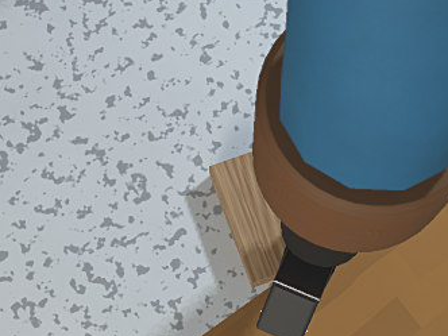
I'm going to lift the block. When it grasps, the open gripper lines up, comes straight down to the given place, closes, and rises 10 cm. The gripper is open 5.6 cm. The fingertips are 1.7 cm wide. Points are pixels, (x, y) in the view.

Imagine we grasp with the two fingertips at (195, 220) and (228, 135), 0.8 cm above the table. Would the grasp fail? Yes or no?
Yes
